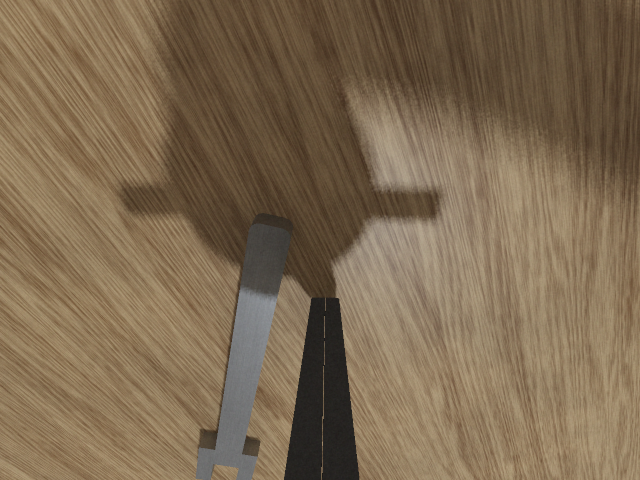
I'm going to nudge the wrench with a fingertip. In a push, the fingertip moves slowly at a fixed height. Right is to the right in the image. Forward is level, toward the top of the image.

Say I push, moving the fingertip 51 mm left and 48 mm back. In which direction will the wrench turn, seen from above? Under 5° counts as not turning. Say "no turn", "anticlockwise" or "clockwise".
anticlockwise

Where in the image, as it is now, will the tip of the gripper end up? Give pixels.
[234, 368]
